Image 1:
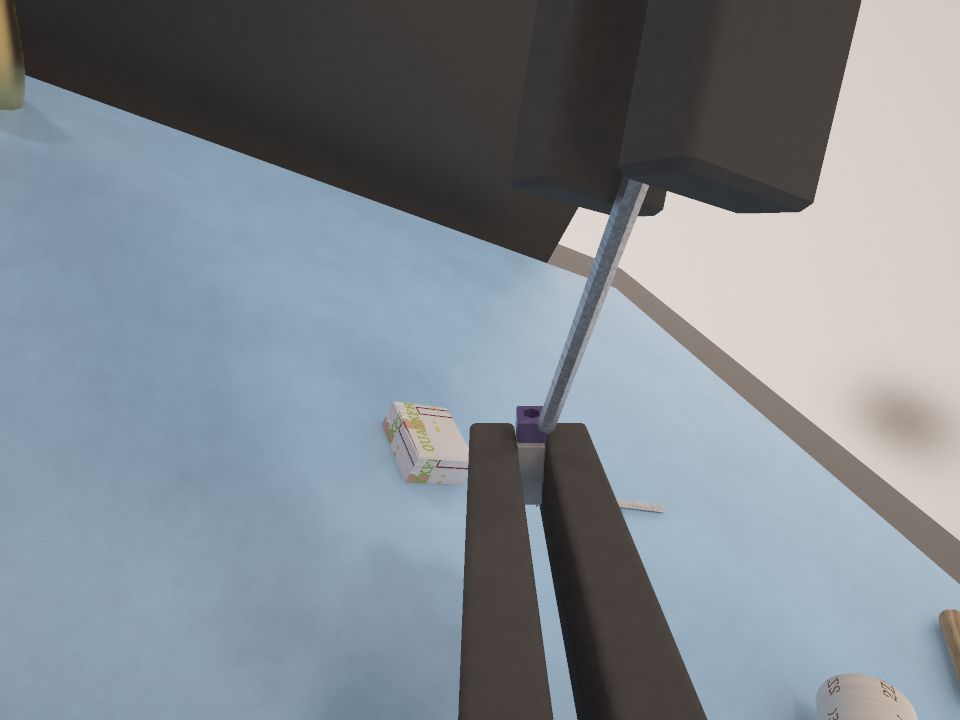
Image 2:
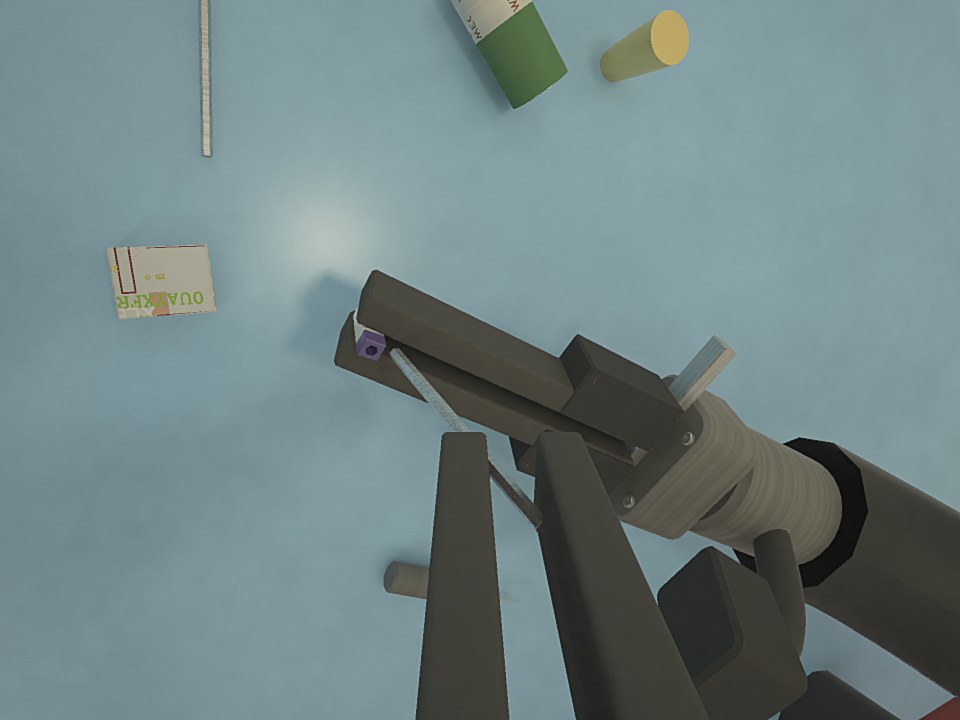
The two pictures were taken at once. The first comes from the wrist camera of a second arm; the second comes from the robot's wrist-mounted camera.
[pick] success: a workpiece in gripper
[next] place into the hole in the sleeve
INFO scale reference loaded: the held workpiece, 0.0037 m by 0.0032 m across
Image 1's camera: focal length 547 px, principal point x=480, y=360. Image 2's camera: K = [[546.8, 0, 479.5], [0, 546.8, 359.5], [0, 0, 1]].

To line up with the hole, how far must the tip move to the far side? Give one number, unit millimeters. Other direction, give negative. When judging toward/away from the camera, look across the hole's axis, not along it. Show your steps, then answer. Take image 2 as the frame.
Image 2: tip at x=394, y=352, hole at x=371, y=350
Image 1: tip at x=545, y=427, hole at x=531, y=413
Let g be the gap along the axis, d the offset away from image 2's camera, and s the offset to the right in image 2
s ≈ 6.6 mm
In image 2 it looks 1.4 mm out along the axis: 0.56 g + 0.83 d - 0.03 s = 1.4
In image 1 it looks -2.7 mm out along the axis: 0.84 g - 0.35 d - 0.42 s = -2.7
Solving: g = 0.7 mm, d = 1.5 mm
Answer: -1.5
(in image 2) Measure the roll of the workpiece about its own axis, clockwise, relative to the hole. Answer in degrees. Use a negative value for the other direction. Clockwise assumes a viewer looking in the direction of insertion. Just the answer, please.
-11
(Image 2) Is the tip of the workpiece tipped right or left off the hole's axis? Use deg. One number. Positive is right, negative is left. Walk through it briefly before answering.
Tip at x=394, y=352
50 mm back along its center line: x=486, y=460
If it were straight, that would be at x=418, y=475
The difference has a component of 71.2 px right
At about 4.3 px/mm, that's 71.2 / 4.3 = 16.6 mm
Its tail end leans asin(16.6 / 50) = 19° that way, so its tip points left
Answer: -19
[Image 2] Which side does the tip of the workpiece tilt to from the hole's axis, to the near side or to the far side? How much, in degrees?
3 deg to the near side
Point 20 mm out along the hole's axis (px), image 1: x=535, y=328
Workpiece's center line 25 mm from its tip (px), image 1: x=577, y=339
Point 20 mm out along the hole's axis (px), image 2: x=377, y=392
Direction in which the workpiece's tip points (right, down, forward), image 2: [-0.54, -0.53, 0.66]
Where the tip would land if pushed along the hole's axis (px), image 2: x=394, y=351
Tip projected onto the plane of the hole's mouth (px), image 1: x=545, y=430
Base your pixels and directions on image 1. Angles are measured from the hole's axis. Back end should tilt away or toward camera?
away
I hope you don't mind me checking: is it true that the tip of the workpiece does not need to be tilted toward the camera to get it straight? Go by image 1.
No
